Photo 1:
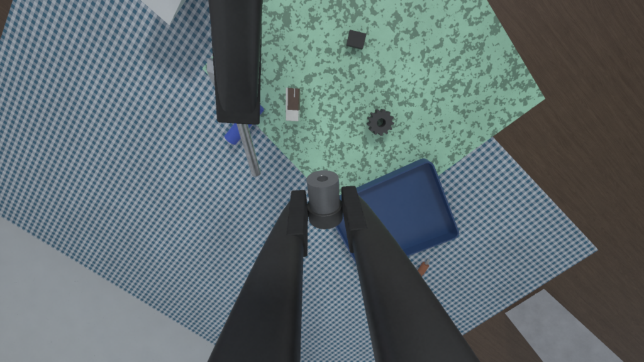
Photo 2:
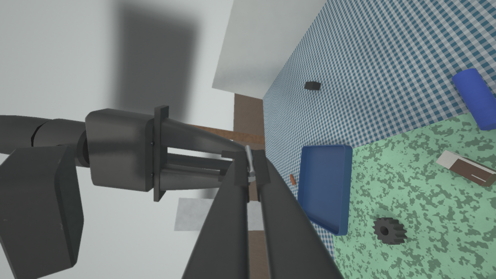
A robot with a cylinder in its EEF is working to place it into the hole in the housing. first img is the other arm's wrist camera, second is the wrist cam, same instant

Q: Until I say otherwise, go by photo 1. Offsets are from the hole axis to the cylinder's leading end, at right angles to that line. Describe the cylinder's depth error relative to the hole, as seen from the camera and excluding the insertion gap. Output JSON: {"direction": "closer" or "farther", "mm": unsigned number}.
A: {"direction": "closer", "mm": 2.4}
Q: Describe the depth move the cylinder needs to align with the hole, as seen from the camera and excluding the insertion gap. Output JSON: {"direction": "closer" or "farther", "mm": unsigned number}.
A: {"direction": "farther", "mm": 2.4}
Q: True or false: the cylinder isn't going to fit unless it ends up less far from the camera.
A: False
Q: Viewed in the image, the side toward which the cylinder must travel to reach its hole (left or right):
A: Right
